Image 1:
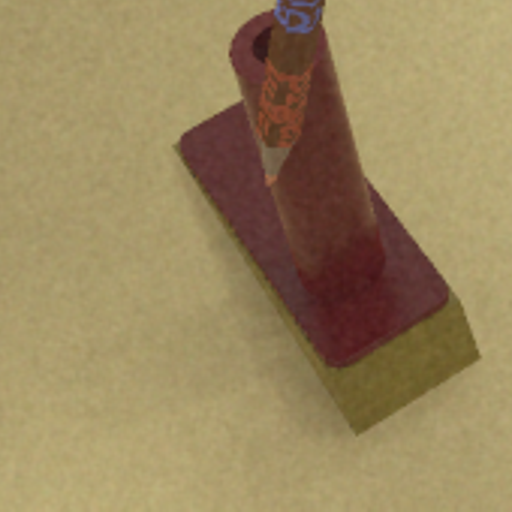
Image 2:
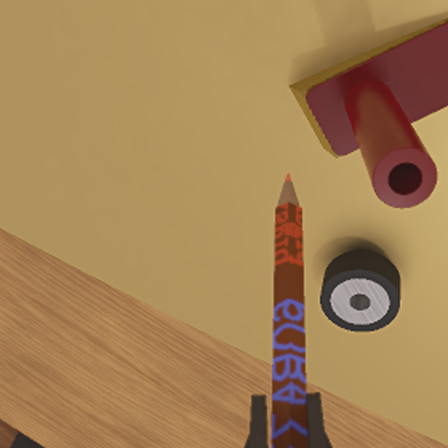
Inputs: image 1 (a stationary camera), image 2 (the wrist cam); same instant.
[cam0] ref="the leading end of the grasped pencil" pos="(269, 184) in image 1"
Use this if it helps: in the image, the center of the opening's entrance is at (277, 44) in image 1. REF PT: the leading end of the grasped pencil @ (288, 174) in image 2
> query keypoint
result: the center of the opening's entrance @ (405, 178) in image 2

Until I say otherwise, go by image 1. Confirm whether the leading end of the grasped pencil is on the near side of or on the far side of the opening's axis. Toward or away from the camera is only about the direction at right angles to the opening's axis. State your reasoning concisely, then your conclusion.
Image 1: leading end at (269, 184), opening at (277, 44)
Image 2: leading end at (288, 174), opening at (405, 178)
Let g be the gap along the axis, d the offset away from image 1's camera, and s the offset to the right in image 1
s ≈ -9.2 mm
In image 1 it looks -24.1 mm out along the axis: 0.66 g + 0.75 d + 0.01 s = -24.1
In image 2 it looks -29.2 mm across the axis (right is positive): 0.97 d - 0.25 s = -29.2
Solving: g = 0.5 mm, d = -32.5 mm
Answer: Near side

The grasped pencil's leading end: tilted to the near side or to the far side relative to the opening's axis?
Far side

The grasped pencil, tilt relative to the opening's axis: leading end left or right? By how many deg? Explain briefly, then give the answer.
Leading end at (269, 184)
30 mm back along its center line: (286, 83)
If it were straight, that would be at (237, 82)
The difference has a component of 47.2 px right
At about 5.75 px/mm, that's 47.2 / 5.75 = 8.2 mm
Its rear end leans asin(8.2 / 30) = 16° that way, so its leading end points left
Answer: Left, 16°
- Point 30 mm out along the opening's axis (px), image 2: (427, 227)
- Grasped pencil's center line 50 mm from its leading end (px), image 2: (288, 315)
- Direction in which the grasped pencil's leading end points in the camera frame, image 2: [0.01, -0.73, 0.68]
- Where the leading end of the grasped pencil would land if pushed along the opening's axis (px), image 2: (288, 173)
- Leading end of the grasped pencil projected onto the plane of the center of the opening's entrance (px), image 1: (269, 186)
